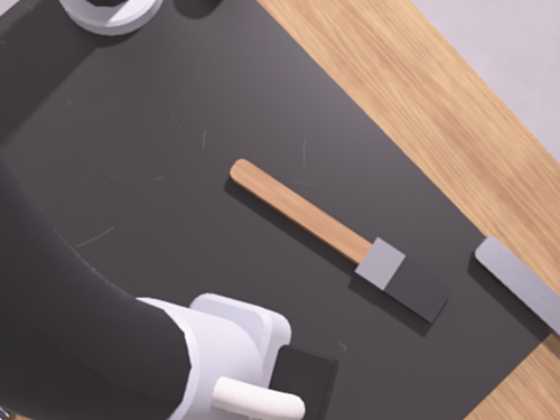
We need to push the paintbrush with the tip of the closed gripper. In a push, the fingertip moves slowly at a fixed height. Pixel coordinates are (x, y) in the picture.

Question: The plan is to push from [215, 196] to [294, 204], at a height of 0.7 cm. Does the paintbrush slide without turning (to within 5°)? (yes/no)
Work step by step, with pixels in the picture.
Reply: In the picture, it goes mostly right.
The center of mass is at [351, 245].
The push's line passes above the center of mass.
Pushing right, above the center of mass, turns it clockwise.
Answer: no
